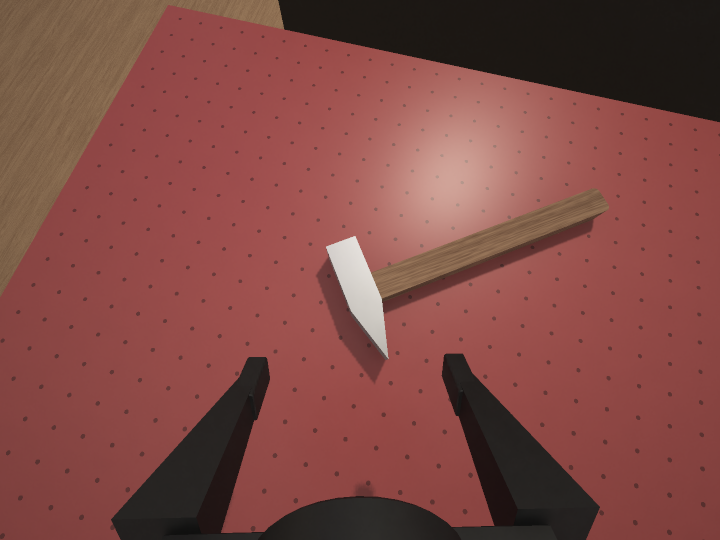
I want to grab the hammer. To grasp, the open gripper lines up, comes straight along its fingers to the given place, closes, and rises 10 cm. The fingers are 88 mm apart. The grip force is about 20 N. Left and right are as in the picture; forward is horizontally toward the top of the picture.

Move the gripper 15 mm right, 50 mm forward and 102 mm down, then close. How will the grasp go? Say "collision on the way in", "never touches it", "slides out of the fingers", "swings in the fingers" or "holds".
holds

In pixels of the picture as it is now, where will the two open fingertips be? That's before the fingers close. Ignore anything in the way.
[321, 306] and [426, 304]

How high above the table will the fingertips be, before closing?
11 mm

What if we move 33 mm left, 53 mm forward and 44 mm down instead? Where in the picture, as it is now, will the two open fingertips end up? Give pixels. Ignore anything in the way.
[242, 286] and [373, 284]
